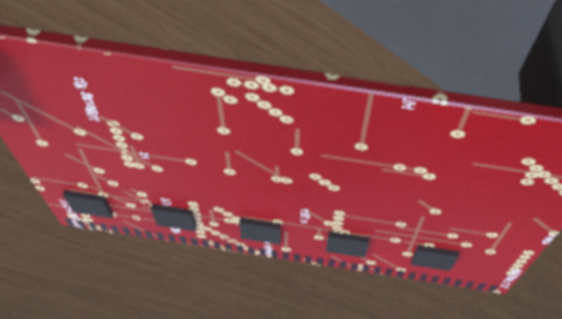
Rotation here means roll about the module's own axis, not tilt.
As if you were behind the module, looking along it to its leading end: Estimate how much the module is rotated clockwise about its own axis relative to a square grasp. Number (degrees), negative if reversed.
+10
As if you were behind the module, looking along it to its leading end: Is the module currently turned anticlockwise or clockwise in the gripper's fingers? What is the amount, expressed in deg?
10° clockwise
